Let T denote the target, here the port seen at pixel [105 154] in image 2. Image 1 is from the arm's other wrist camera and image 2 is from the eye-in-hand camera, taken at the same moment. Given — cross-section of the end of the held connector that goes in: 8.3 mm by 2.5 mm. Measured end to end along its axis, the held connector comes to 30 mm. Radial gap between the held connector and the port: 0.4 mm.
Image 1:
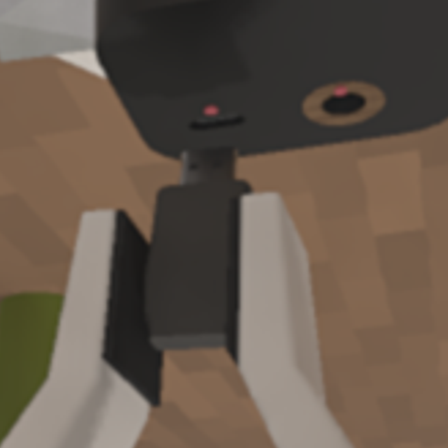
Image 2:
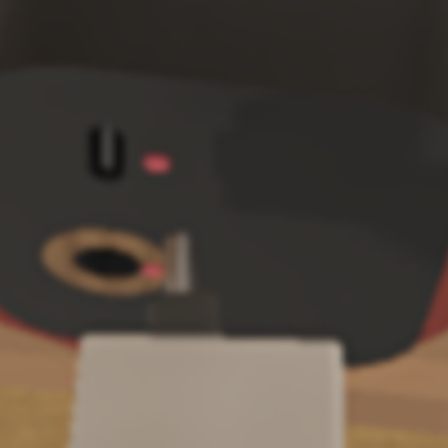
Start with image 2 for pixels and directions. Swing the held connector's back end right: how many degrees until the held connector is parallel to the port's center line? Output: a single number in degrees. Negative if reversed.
-8.8
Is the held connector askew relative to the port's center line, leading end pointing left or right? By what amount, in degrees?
left, 8.8 degrees
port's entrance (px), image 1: (216, 122)
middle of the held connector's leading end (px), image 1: (209, 152)
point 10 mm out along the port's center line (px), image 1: (220, 179)
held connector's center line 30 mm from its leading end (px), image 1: (191, 341)
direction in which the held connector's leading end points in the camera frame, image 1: [0.10, -0.76, 0.64]
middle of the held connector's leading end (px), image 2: (180, 260)
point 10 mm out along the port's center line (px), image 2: (89, 256)
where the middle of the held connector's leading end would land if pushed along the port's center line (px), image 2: (192, 164)
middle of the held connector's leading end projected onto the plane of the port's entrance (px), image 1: (207, 98)
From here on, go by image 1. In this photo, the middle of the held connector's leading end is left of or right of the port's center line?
left
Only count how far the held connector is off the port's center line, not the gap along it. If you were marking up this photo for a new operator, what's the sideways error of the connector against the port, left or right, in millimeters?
Left, 1 mm
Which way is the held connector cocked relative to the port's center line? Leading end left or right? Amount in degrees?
right, 6.8 degrees
